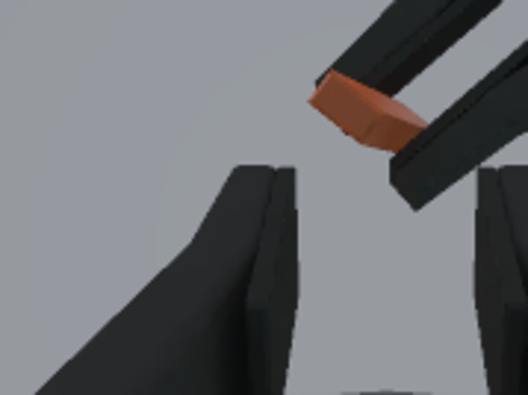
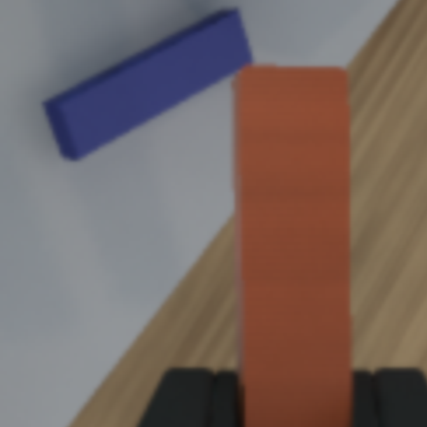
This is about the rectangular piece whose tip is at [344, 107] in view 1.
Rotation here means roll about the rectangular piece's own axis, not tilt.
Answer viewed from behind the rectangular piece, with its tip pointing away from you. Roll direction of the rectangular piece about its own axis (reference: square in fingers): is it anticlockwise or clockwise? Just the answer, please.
clockwise
